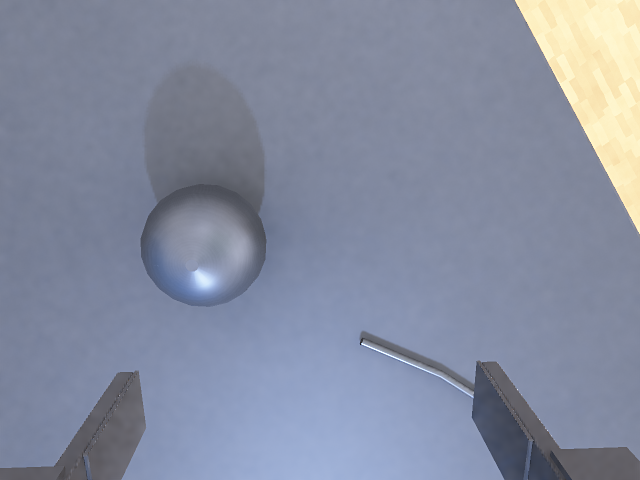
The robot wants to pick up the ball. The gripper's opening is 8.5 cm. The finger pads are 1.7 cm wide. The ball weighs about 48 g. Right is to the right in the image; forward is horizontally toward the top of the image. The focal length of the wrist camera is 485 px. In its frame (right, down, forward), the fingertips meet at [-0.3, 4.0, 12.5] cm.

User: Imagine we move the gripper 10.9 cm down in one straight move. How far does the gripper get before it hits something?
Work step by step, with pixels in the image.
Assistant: Path of the gripper's tip: [309, 394] to [306, 258]
Height above the table: 12.4 cm to 1.4 cm
After 7.2 cm, a finger hits the ball at [193, 273].
Answer: About 7.2 cm

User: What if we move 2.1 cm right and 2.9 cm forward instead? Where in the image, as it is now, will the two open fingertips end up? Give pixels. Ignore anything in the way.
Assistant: [217, 290] and [568, 282]
